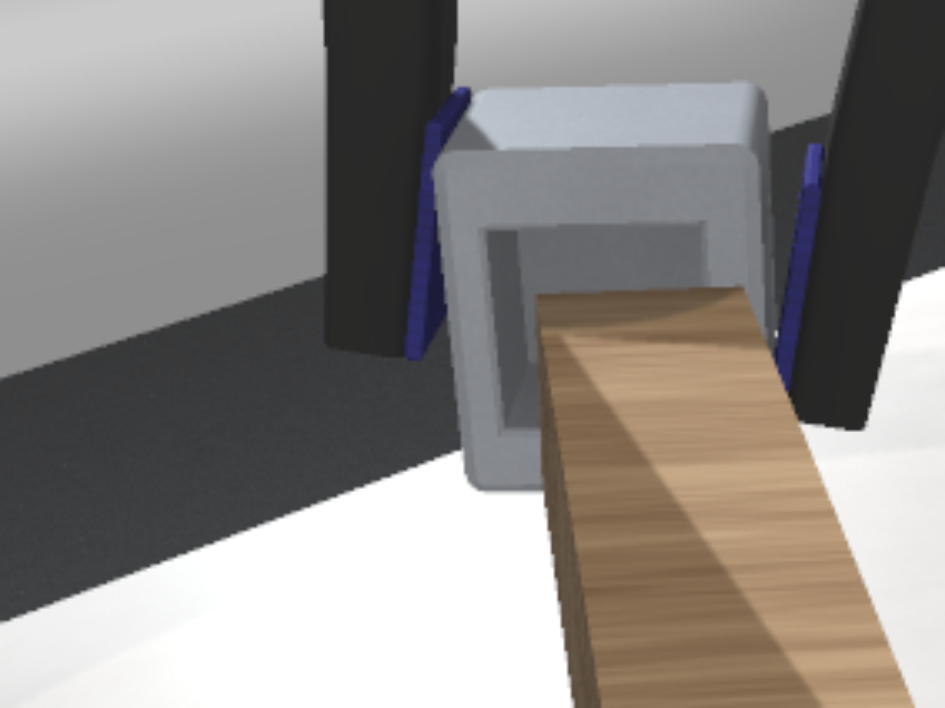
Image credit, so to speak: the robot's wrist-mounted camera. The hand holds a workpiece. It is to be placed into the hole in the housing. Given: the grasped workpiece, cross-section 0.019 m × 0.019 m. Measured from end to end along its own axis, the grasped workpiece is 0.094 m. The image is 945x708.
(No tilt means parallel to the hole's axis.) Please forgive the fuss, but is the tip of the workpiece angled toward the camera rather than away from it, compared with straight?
No
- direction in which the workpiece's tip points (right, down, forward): [-0.15, -0.44, 0.89]

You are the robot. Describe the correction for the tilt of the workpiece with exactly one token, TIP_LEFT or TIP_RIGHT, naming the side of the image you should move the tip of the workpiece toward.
TIP_RIGHT
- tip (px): (641,387)

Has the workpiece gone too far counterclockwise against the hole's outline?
No

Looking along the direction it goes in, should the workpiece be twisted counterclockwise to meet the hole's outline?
Yes.

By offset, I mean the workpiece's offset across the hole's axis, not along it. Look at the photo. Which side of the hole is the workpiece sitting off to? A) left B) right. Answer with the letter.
B

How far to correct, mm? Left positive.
5.2 mm
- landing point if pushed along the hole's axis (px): (651,341)
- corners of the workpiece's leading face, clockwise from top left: (535,293), (743,286), (741,475), (542,485)
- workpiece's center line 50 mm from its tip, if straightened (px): (581,643)
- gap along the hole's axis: 11.8 mm
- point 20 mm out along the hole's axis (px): (576,411)
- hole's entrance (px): (599,331)
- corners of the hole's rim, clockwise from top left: (484,232), (700,227), (710,427), (503,431)
